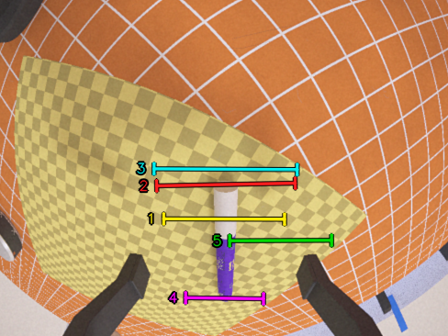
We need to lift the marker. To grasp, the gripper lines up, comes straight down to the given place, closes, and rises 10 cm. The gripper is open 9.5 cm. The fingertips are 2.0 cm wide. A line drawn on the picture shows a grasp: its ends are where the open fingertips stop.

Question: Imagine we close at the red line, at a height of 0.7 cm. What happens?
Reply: It's held firmly, and lifts cleanly.
